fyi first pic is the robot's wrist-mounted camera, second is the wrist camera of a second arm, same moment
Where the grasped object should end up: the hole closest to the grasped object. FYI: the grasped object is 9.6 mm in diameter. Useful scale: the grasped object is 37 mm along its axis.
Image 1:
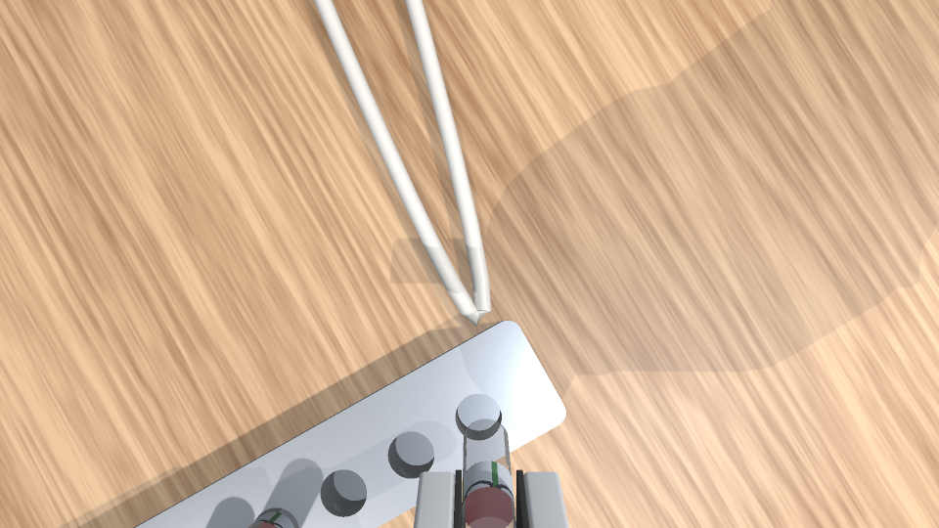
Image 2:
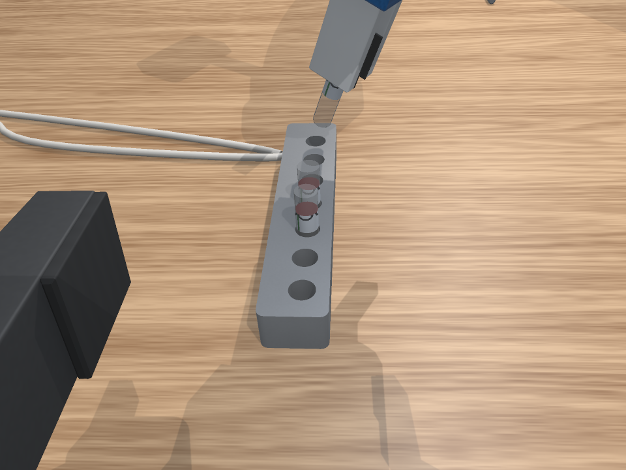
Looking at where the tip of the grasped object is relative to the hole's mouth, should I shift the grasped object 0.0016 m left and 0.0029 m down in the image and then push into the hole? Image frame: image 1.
Not yet. That move goes the wrong way. Tilt the grasped object's tail end 20.1° up in the image, pivoting on its tip. Shift the grasped object 0.0016 m left and 0.0029 m up in the image. Then slide it straight in.
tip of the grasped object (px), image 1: (485, 436)
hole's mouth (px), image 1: (478, 417)
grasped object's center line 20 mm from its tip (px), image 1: (487, 487)
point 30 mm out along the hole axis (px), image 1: (477, 436)
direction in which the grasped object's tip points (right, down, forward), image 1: [0.00, -0.28, 0.96]
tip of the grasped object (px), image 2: (321, 121)
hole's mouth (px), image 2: (315, 140)
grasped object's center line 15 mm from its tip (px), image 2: (329, 98)
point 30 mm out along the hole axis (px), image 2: (313, 87)
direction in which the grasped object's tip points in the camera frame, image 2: [-0.26, 0.60, 0.76]
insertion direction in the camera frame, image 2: [0.04, 0.75, 0.66]
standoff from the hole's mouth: 0.0113 m
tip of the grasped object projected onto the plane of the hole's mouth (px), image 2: (321, 140)
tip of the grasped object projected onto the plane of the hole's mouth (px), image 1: (485, 429)
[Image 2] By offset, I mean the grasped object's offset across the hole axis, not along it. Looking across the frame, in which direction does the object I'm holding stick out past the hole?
To the right.
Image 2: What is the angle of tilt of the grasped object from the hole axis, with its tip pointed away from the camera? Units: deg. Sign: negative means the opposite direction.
10.6
